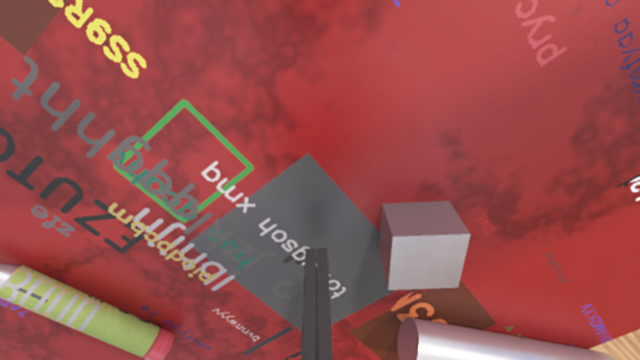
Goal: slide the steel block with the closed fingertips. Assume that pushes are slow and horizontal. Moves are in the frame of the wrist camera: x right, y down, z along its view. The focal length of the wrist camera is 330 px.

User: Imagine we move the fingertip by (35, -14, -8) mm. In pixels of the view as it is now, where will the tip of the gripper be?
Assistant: (410, 232)

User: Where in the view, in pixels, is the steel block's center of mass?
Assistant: (419, 244)

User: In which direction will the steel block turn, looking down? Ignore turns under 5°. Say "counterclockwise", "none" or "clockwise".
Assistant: clockwise

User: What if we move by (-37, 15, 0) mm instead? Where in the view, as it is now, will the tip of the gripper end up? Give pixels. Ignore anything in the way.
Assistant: (225, 302)

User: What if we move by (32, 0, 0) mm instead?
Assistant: (397, 265)
